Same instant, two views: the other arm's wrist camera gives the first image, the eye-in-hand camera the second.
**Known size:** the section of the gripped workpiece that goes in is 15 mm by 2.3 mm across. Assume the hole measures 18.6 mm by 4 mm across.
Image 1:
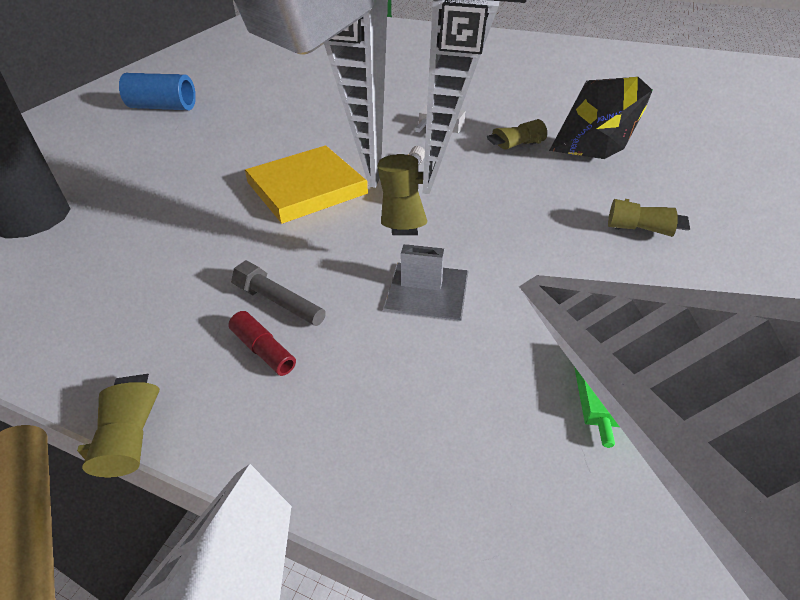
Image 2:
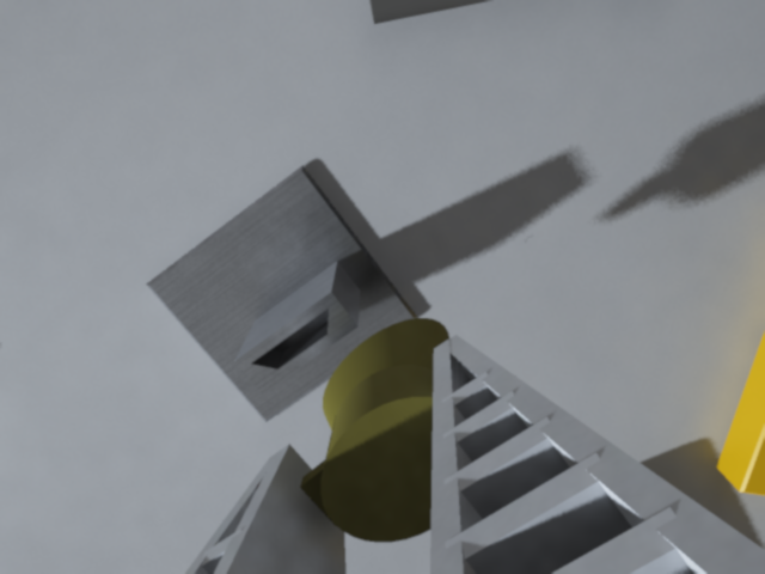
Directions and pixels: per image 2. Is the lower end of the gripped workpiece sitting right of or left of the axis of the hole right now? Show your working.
Tip at x=383, y=358, hole at x=295, y=344
Gap along the axis ≈ 1.3 mm
Pushed straight in, it lands at x=383, y=355
Its miss has a component of 88.0 px right
Scale that way ≈ 5.31 px/mm
Offset = 88.0 / 5.31 = 16.6 mm
Answer: Right

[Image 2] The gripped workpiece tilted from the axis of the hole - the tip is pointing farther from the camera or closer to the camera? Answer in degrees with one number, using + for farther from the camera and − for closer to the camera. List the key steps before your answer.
If it were straight, the gripped workpiece would be seen about 22° from end-on
It's seen about 17° from end-on
Its rear end leans 22 - 17 = 5° closer to the camera, so its tip points farther from the camera
Answer: +5

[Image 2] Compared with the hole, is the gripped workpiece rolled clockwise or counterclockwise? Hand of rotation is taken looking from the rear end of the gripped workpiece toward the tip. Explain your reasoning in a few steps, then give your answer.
Across its tip, its midline runs from x=355, y=380 to x=411, y=335
Matched to the hole, that would run from x=354, y=379 to x=412, y=337
So it's rolled about 3° counterclockwise
Answer: Counterclockwise

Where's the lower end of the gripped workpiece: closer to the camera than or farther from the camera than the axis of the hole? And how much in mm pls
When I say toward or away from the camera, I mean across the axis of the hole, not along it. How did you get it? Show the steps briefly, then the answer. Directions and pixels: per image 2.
Image 2: tip at x=383, y=358, hole at x=295, y=344
Image 1: tip at x=405, y=234, hole at x=422, y=250
Let g be the gap along the axis, d the offset away from image 2's camera, and s the offset to the right in image 2
s ≈ 16.6 mm
In image 2 it looks -1.9 mm out along the axis: 0.37 g + 0.91 d - 0.16 s = -1.9
In image 1 it looks 9.2 mm out along the axis: 0.79 g + 0.39 d + 0.48 s = 9.2
Solving: g = 1.4 mm, d = 0.2 mm
Answer: Farther, 0.2 mm

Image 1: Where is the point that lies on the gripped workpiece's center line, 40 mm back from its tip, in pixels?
x=398, y=173

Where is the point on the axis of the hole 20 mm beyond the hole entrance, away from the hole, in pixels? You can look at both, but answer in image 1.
x=423, y=220

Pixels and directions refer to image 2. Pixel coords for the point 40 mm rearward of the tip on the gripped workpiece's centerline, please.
x=398, y=450

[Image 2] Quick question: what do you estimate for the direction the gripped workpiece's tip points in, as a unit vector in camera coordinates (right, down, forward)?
[-0.05, -0.19, 0.98]

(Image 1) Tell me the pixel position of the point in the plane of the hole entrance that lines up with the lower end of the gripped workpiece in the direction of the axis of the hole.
x=405, y=236

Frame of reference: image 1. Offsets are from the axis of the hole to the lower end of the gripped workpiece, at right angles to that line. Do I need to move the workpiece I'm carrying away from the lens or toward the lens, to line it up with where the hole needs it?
I need to move it toward the lens.

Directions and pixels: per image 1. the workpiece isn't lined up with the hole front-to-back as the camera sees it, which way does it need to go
forward, toward the camera
